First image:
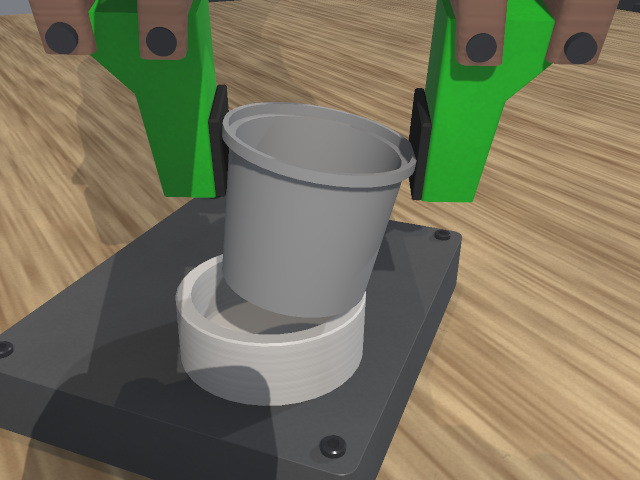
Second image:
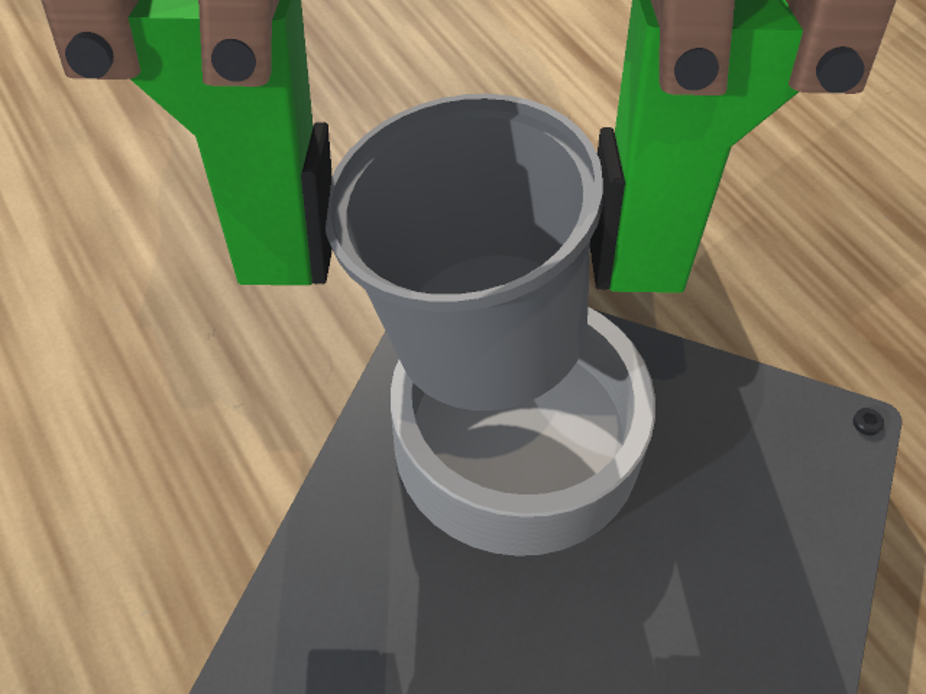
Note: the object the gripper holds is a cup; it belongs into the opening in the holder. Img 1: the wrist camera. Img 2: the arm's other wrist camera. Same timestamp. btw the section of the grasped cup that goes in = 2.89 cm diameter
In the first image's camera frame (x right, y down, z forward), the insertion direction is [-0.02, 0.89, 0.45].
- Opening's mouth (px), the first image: (271, 289)
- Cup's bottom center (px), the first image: (294, 275)
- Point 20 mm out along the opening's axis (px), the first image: (270, 203)
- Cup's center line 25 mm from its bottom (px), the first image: (316, 160)
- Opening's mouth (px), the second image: (523, 393)
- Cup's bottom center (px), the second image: (490, 328)
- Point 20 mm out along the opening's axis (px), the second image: (532, 316)
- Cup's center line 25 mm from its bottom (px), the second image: (466, 215)
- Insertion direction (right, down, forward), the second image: [-0.01, 0.56, 0.83]
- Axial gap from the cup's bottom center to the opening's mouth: 7.4 mm
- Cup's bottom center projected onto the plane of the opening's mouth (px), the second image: (489, 355)
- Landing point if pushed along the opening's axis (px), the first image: (294, 306)
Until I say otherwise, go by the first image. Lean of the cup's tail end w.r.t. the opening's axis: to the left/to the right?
Right
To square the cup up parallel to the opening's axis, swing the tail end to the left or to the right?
Left
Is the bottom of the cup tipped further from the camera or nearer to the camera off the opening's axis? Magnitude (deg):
Further, 1.4°
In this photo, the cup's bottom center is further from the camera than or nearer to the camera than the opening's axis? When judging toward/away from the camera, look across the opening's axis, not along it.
Nearer
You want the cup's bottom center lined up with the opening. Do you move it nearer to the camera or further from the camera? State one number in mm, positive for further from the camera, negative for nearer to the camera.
7.1
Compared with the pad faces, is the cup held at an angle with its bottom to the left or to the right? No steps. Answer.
Left
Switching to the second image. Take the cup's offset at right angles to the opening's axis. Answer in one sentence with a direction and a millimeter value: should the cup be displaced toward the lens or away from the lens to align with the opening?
It should be displaced 6.3 mm toward the lens.
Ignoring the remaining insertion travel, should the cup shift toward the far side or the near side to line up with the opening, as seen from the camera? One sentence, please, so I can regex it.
It should shift toward the near side.
